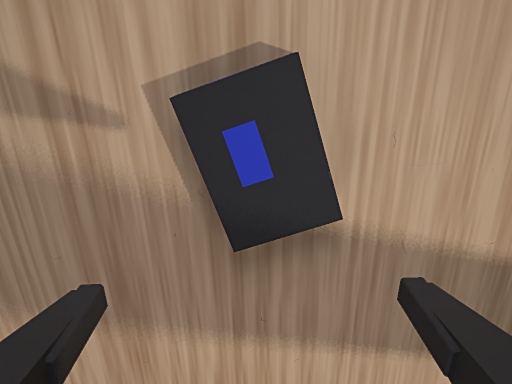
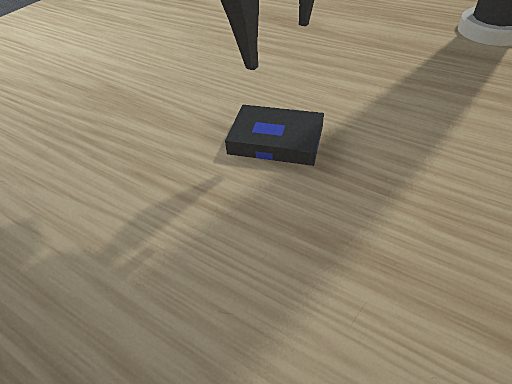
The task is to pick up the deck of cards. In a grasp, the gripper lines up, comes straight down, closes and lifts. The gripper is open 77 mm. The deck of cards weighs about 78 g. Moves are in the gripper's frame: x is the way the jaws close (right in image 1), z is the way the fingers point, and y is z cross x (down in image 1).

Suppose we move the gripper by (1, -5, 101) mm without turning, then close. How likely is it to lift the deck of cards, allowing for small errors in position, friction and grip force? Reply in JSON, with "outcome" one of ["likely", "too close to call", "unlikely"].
{"outcome": "too close to call"}

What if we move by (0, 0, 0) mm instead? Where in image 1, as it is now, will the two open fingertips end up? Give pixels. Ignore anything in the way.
(106, 295) and (397, 288)

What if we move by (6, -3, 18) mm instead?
(146, 248) and (395, 243)

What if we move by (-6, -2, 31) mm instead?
(124, 231) and (345, 227)

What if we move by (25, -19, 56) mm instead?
(216, 163) and (408, 160)
